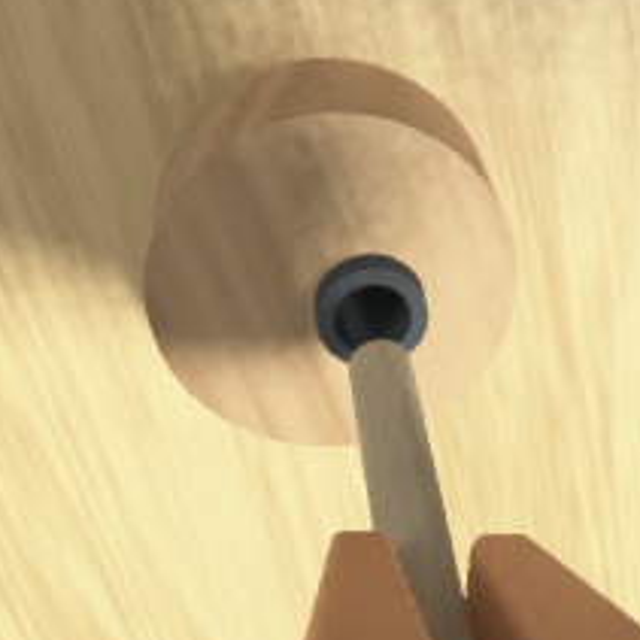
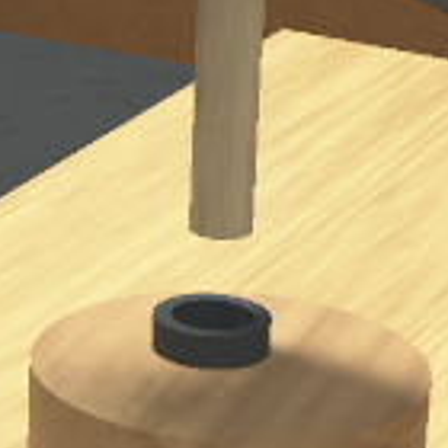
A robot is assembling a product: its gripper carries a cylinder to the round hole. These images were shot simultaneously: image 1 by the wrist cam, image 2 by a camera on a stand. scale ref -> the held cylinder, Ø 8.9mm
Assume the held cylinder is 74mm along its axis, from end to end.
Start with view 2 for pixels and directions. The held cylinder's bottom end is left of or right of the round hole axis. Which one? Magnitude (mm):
right, 0.5 mm
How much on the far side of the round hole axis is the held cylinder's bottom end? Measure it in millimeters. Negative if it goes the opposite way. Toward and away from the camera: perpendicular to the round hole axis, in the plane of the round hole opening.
+0.7
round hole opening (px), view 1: (372, 319)
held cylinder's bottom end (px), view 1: (380, 367)
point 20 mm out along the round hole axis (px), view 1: (385, 391)
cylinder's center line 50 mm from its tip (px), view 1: (423, 601)
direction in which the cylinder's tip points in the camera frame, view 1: [0.03, -0.51, 0.86]
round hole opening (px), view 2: (212, 314)
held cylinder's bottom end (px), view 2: (220, 229)
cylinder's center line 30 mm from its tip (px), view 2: (230, 14)
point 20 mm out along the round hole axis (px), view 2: (219, 176)
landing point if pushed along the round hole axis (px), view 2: (216, 313)
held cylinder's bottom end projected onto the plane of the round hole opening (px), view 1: (372, 324)
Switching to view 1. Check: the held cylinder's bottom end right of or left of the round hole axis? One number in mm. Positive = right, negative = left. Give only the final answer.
-0.2
